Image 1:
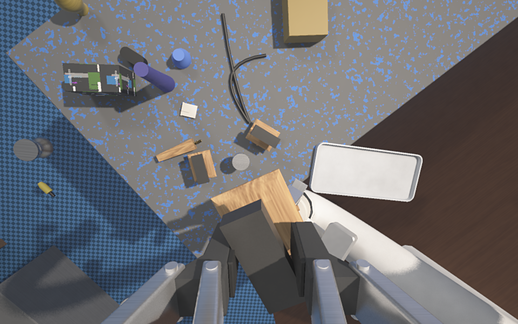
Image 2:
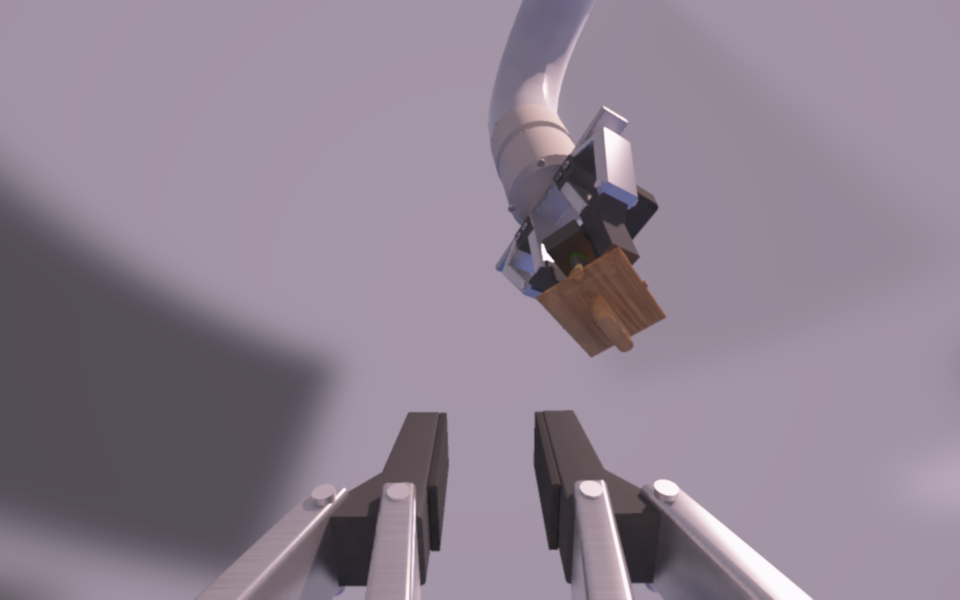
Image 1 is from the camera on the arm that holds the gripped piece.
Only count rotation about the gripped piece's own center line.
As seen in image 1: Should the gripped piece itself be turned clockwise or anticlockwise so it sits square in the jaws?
Clockwise

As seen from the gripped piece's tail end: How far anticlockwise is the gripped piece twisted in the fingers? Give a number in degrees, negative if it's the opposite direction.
24
